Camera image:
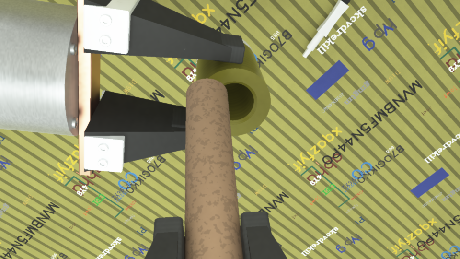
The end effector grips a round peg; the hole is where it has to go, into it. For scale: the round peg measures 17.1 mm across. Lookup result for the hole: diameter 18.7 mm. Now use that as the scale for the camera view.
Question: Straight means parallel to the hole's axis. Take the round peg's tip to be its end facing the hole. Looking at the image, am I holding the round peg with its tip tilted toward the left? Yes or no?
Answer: No
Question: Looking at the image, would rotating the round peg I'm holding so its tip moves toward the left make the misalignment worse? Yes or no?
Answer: No
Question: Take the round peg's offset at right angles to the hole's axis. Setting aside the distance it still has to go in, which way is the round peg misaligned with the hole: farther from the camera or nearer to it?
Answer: Nearer
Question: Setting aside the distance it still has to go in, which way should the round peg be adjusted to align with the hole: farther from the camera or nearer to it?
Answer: Farther
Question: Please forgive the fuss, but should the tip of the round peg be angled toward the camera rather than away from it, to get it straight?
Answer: No
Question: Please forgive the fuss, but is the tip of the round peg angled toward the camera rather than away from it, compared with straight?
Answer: Yes
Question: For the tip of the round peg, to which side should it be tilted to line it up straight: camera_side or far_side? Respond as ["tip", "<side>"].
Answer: ["tip", "far_side"]
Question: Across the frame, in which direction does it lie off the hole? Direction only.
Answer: left
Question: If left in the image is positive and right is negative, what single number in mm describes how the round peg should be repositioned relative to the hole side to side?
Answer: -11.0 mm
